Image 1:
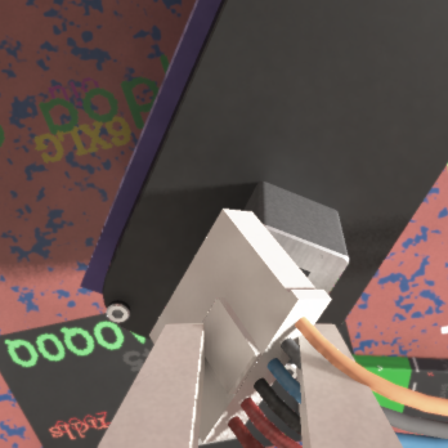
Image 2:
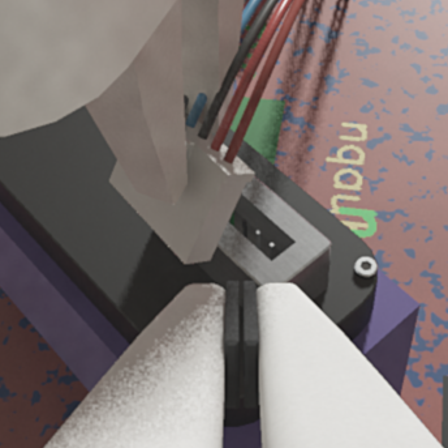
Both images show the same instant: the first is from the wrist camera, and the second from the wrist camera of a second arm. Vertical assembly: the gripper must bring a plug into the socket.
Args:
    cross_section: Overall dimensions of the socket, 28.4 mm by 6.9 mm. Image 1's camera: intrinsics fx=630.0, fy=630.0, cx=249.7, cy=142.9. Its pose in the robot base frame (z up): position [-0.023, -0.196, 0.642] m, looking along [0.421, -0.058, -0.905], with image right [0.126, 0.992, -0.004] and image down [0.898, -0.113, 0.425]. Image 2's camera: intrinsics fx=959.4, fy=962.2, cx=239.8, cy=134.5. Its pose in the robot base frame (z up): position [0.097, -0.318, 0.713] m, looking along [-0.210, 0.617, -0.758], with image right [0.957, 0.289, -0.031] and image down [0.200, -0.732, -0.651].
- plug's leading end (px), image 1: (198, 273)
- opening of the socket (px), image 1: (259, 322)
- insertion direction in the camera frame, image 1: [0.00, -0.43, 0.91]
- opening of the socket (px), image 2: (237, 210)
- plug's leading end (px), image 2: (157, 220)
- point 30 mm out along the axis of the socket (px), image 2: (232, 114)
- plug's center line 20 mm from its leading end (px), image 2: (192, 138)
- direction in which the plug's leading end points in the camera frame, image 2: [-0.38, 0.84, 0.39]
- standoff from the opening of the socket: 2.8 mm
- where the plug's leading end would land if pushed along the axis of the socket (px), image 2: (158, 228)
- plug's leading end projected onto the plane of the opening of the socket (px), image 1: (200, 263)

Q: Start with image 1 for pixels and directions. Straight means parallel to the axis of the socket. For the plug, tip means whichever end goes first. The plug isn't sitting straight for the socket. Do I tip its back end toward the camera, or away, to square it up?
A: Toward

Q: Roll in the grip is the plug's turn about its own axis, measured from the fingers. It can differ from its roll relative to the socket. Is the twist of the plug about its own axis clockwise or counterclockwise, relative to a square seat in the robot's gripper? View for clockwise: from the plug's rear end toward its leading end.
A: clockwise

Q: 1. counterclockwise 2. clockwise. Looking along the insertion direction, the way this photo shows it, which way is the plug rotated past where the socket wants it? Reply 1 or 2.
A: 2

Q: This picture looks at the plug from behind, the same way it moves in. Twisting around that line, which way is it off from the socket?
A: Clockwise.

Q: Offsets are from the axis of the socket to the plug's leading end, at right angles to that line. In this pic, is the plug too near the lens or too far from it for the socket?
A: Too near

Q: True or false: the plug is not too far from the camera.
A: True

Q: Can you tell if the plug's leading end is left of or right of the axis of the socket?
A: left

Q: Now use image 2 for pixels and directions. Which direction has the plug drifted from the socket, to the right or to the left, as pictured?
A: It has drifted to the left.
